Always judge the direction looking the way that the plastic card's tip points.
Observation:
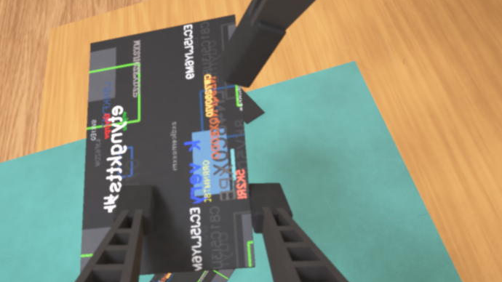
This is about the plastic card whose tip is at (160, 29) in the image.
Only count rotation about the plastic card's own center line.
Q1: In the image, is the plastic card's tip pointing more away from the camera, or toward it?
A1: away
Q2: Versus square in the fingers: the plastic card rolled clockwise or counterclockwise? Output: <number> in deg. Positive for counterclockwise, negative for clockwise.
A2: 15.2
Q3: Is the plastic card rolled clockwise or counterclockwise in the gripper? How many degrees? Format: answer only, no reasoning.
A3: 15.2° counterclockwise
